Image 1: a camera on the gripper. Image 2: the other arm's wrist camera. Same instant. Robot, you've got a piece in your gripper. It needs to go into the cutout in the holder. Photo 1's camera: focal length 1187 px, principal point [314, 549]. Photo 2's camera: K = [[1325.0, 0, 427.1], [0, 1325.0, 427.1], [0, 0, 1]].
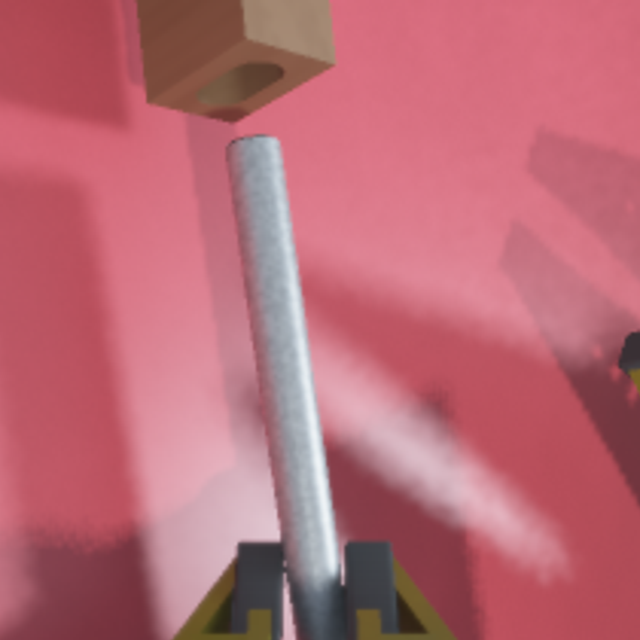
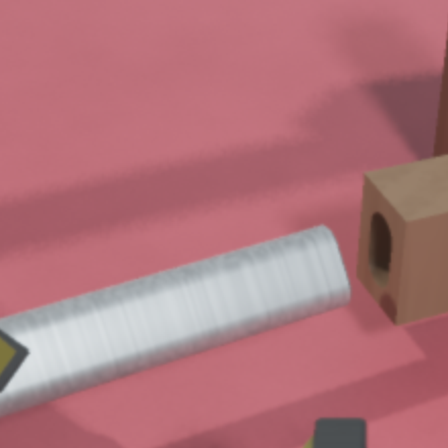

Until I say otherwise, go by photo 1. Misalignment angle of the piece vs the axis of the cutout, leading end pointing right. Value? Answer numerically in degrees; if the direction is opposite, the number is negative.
-2

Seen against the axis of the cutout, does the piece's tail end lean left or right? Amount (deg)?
2 degrees right

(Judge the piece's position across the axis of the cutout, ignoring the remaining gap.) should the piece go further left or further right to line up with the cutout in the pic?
further left

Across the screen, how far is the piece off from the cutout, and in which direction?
0.8 mm to the right

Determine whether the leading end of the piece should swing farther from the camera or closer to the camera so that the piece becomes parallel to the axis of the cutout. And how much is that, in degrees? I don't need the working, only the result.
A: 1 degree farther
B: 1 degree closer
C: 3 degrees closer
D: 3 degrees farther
D

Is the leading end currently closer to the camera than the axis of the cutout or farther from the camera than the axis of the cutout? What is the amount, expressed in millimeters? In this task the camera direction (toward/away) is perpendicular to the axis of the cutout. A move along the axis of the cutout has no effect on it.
0.7 mm farther

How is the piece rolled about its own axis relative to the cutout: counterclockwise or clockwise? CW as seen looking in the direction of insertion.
Counterclockwise
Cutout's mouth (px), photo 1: [239, 84]
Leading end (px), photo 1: [252, 150]
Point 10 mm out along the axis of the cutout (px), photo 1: [247, 158]
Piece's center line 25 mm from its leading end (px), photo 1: [279, 337]
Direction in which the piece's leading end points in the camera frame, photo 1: [-0.14, -0.99, -0.03]
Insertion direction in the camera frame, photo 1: [-0.10, -0.99, 0.03]
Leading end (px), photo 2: [336, 265]
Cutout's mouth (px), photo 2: [379, 250]
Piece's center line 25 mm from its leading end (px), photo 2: [198, 307]
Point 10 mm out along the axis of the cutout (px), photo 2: [326, 263]
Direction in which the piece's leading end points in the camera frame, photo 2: [0.84, -0.32, 0.44]
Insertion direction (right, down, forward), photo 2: [0.87, -0.27, 0.41]
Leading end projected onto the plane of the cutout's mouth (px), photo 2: [382, 253]
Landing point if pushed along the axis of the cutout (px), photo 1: [246, 86]

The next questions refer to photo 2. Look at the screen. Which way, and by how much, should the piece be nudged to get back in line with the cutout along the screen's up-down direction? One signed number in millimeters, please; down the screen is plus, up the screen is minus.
-0.7 mm

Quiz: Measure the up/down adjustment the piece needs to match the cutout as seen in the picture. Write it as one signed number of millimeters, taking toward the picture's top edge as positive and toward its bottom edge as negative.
+0.7 mm
